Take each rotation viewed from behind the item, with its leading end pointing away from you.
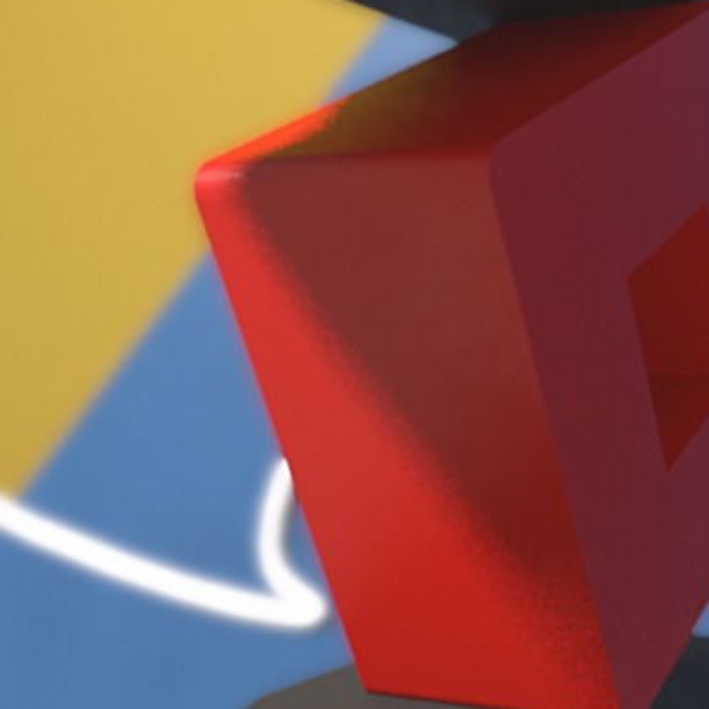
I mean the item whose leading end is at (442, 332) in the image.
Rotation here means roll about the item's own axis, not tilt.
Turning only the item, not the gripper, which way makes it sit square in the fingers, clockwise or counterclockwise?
Clockwise
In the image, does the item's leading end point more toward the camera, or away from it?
Away
